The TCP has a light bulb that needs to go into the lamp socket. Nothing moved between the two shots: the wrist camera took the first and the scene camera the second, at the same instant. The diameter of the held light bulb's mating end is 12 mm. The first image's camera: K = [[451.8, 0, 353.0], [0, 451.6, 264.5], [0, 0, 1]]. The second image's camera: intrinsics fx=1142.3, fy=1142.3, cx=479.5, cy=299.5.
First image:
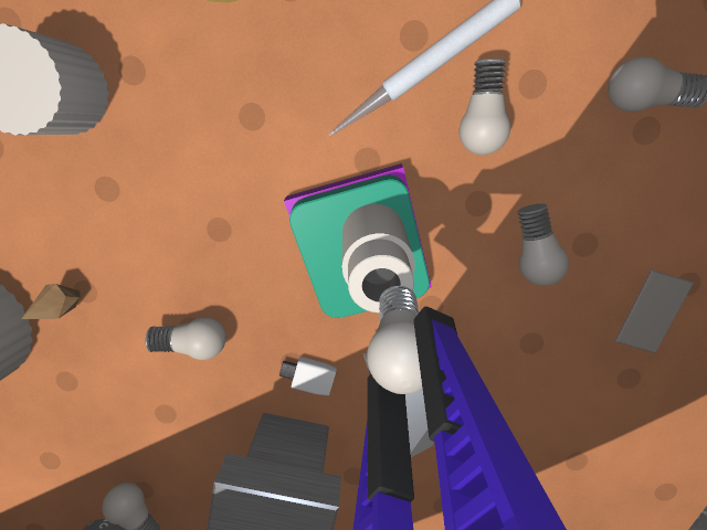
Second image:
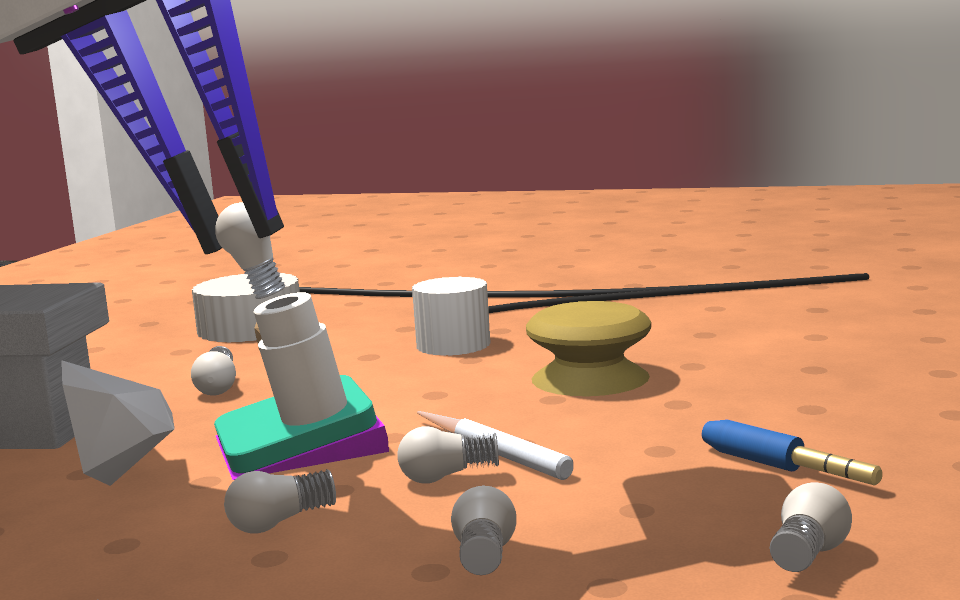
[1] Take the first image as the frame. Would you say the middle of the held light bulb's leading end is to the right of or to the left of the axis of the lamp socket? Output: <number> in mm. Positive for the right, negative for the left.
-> +4.3
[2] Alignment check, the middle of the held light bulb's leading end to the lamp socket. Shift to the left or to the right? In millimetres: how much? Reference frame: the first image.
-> Left, 4.3 mm
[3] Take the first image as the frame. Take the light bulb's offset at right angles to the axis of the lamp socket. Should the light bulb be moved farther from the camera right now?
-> No
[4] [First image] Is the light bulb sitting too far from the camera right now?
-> Yes
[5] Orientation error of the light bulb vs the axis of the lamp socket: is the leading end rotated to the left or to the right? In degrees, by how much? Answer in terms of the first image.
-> Right, 4°
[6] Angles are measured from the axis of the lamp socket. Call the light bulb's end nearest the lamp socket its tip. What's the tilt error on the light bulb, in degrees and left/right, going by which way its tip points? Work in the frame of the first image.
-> 4° right
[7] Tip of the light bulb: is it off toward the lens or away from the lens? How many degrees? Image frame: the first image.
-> Toward the lens, 7°
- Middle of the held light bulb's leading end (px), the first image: x=397, y=299
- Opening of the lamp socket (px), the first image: x=381, y=285
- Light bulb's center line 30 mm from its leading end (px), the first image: x=404, y=372
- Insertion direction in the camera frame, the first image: [-0.02, -0.45, 0.89]
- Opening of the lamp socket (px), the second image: x=281, y=302
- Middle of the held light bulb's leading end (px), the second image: x=270, y=292
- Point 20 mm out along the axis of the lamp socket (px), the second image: x=266, y=250
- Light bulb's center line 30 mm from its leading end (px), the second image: x=237, y=215
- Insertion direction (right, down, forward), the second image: [0.23, 0.93, 0.29]
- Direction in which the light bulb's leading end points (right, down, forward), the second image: [0.35, 0.90, 0.24]
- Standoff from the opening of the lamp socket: 5.8 mm
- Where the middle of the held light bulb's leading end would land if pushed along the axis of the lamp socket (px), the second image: x=275, y=307
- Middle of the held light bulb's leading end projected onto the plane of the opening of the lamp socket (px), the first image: x=395, y=290
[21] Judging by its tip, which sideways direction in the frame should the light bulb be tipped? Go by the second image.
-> Left
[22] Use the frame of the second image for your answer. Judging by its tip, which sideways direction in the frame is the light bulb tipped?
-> Right
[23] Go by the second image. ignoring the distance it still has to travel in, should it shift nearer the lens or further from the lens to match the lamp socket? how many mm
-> further from the lens, 4.4 mm
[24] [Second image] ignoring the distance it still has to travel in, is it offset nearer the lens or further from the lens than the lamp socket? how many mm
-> nearer the lens, 4.4 mm
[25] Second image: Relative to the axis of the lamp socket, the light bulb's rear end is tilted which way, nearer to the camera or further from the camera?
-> Further
